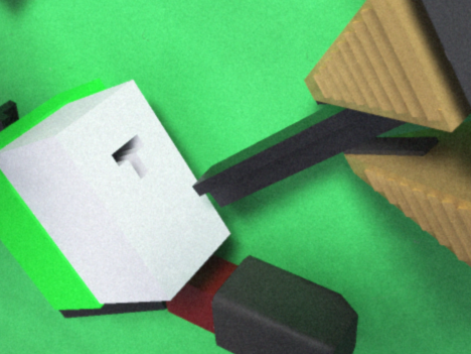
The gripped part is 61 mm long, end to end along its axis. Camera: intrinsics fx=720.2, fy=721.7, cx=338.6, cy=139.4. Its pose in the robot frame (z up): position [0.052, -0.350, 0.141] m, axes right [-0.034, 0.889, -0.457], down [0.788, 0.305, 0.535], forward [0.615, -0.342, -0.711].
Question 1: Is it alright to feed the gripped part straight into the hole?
No. Swing the gripped part's back end 11 degrees down in the image, pivoting on its tip. Move the gripped part 10.2 mm up in the image and 11.1 mm towards the camera. Then slide it straight in.
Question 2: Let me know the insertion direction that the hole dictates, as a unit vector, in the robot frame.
[0.54, -0.84, 0.00]
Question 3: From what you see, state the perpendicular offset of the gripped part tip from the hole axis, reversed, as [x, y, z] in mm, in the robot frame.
[-11.7, -7.5, 5.7]
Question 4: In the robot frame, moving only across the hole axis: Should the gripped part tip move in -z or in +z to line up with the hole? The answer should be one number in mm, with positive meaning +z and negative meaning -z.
5.7
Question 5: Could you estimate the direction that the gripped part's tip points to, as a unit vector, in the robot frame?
[0.66, -0.75, 0.10]
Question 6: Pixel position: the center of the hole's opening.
(134, 160)
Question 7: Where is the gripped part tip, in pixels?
(212, 190)
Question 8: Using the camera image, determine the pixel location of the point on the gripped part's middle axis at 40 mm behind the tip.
(344, 126)
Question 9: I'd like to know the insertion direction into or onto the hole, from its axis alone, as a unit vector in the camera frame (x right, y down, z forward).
[-0.77, 0.16, 0.62]
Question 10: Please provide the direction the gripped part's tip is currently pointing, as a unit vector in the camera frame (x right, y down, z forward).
[-0.73, 0.35, 0.59]
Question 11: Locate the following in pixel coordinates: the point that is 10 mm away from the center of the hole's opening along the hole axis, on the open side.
(162, 153)
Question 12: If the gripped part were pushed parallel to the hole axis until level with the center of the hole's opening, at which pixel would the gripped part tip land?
(183, 196)
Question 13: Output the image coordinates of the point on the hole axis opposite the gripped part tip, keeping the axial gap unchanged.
(163, 153)
